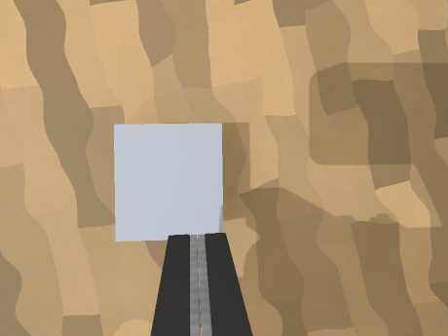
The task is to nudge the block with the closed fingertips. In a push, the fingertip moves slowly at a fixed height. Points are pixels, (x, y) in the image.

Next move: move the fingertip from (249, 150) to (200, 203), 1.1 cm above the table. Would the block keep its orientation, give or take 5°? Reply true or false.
false
